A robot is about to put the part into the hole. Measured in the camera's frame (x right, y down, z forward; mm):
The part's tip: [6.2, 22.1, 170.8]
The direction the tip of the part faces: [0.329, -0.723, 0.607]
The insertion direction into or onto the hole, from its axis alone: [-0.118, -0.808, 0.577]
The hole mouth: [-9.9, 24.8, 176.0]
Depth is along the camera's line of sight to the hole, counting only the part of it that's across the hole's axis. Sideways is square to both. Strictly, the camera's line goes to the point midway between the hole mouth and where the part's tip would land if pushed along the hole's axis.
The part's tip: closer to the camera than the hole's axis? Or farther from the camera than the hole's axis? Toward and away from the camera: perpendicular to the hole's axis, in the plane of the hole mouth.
Closer

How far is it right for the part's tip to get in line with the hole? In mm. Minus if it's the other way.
-16.2

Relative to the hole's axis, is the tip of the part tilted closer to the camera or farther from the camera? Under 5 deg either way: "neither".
Farther

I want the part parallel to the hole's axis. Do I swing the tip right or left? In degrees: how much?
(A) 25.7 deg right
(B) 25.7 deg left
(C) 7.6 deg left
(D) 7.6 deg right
B
